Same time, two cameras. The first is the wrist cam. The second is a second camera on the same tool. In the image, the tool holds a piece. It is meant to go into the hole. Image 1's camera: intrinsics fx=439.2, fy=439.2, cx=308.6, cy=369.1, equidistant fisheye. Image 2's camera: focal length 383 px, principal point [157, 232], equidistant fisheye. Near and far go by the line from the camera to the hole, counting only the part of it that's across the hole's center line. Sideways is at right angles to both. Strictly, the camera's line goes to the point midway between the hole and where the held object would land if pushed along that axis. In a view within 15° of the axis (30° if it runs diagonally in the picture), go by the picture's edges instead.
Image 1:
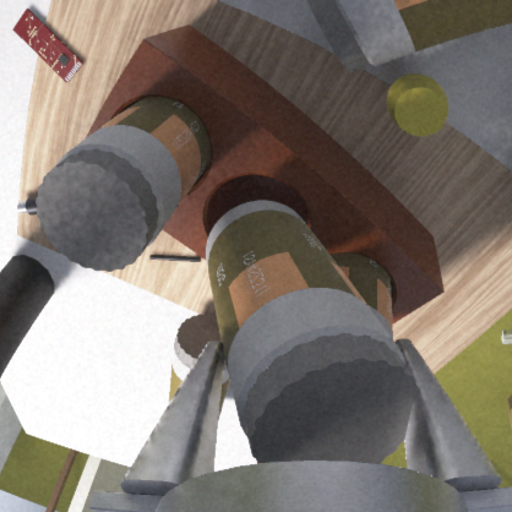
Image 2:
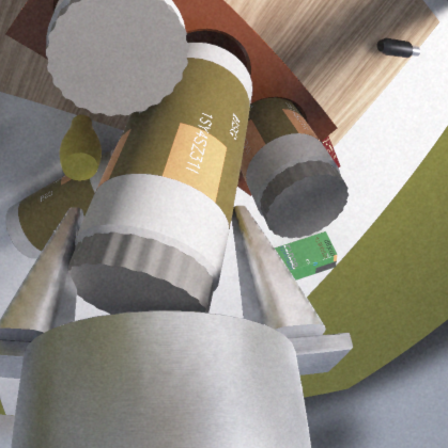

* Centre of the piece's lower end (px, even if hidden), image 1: [258, 249]
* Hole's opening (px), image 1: [256, 223]
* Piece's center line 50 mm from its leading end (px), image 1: [278, 294]
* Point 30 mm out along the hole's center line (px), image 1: [245, 253]
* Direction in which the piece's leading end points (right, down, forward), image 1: [-0.27, -0.62, 0.74]
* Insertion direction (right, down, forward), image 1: [0.11, -0.76, 0.65]
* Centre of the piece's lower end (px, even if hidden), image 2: [202, 84]
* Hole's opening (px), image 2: [202, 76]
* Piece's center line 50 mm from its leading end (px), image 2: [184, 142]
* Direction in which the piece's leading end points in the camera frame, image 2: [0.25, -0.82, 0.51]
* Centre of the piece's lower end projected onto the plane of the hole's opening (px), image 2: [195, 69]
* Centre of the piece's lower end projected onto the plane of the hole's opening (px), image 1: [265, 231]
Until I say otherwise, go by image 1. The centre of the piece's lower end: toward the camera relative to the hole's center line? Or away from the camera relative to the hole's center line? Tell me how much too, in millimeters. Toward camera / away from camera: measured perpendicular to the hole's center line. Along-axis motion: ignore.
Away, 2.7 mm
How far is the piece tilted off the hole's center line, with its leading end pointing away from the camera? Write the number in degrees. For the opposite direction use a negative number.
17
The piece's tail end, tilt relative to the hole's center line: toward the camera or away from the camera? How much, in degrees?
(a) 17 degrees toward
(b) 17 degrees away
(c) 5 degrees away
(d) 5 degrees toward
a
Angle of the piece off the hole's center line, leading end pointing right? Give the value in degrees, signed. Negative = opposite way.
-17
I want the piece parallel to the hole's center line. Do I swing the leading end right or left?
Right
